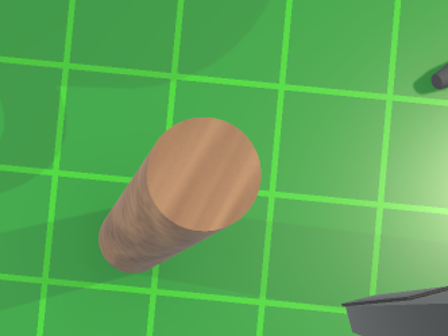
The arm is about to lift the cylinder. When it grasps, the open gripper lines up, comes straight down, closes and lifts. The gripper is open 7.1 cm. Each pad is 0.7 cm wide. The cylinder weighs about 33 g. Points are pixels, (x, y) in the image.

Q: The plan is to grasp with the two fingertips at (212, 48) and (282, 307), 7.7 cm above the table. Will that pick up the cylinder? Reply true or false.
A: false
